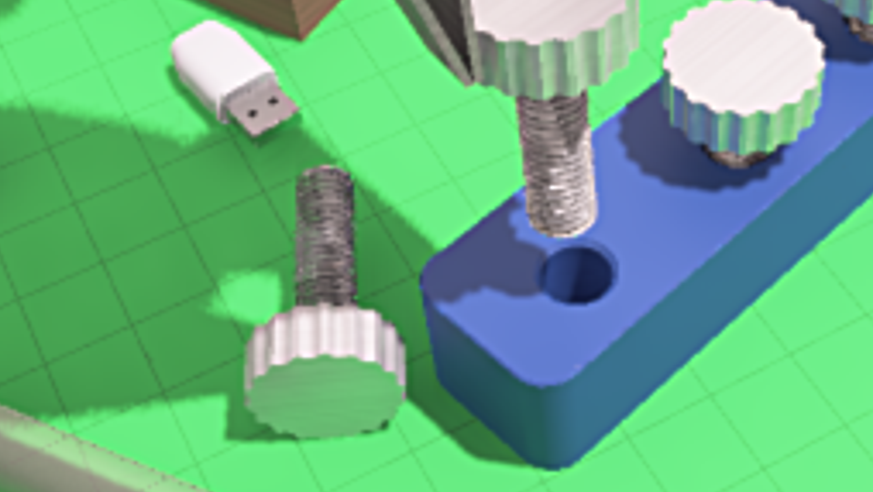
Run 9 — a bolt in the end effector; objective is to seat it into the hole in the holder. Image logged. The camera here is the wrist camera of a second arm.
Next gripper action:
Tilt the bolt's rear end 6° towards the camera, pivoting on its bottom. Move the bolt 1.9 mm right and 1.2 mm away from the camera. Then guide it straight in.

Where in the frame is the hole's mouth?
[576, 271]

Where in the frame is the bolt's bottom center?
[562, 214]

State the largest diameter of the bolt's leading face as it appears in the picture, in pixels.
68 px

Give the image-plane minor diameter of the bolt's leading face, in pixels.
49 px

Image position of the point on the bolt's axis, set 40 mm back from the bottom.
[545, 32]

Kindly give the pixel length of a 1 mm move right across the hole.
5.6

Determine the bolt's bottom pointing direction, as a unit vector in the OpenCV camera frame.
[0.07, 0.71, 0.70]

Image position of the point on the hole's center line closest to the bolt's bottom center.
[572, 208]

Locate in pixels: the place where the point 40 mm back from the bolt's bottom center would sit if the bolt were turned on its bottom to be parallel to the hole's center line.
[551, 50]

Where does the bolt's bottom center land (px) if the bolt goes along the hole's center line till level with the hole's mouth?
[566, 277]
